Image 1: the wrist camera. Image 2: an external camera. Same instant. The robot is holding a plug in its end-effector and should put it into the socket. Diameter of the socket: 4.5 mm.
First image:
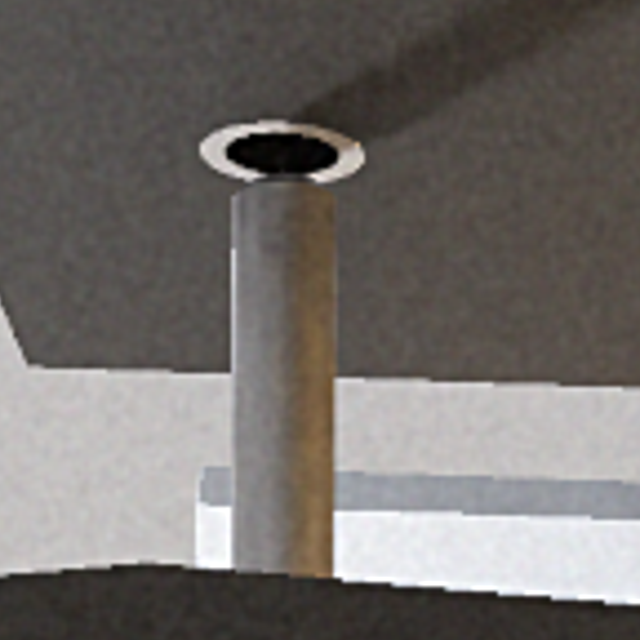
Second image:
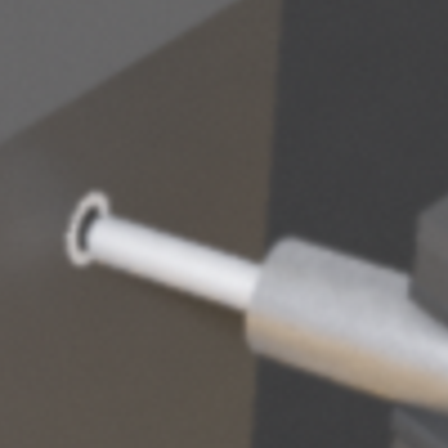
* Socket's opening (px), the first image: [282, 153]
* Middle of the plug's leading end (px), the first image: [284, 185]
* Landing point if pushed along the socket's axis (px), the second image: [84, 232]
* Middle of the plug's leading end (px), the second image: [95, 235]
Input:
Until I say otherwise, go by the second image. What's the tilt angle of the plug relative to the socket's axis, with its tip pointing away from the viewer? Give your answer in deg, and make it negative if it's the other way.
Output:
-1.5
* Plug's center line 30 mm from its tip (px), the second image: [398, 337]
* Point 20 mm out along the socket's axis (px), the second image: [288, 289]
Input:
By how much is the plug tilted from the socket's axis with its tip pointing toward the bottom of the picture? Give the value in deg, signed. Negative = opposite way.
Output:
-1.5
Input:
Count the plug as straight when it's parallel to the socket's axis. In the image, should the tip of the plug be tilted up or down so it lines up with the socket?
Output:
down
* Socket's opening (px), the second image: [88, 229]
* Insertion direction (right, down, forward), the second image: [-0.89, -0.28, 0.35]
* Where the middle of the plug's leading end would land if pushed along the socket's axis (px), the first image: [285, 159]
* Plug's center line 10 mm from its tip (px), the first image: [283, 436]
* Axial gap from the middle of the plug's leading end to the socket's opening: 1 mm
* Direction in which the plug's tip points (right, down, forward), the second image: [-0.89, -0.31, 0.32]
